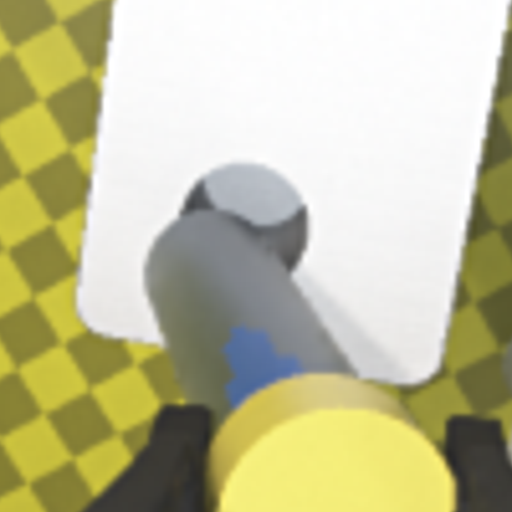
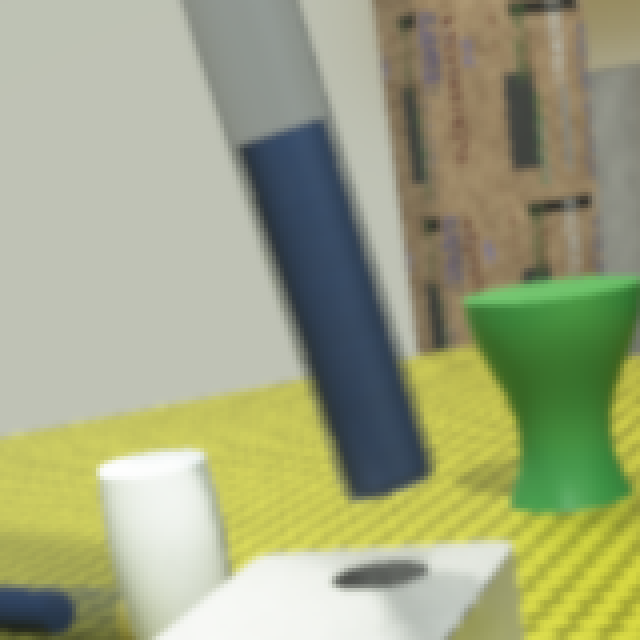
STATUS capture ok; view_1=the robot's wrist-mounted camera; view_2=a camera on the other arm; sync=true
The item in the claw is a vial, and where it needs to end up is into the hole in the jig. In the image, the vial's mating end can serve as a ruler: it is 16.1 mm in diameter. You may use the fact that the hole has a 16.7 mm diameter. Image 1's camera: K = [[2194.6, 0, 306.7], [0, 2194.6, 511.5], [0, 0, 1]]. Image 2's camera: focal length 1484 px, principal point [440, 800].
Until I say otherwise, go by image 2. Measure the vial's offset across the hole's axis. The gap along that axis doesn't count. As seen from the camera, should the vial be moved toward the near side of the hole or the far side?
near
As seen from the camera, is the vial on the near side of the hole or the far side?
far
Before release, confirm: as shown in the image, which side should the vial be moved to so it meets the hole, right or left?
Left
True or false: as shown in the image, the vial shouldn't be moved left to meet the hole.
False
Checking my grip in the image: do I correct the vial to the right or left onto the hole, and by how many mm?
Left, 4.0 mm
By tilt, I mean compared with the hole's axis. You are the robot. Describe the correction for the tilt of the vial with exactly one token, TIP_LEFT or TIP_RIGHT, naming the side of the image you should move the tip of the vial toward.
TIP_LEFT
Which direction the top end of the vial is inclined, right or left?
It is inclined to the left.
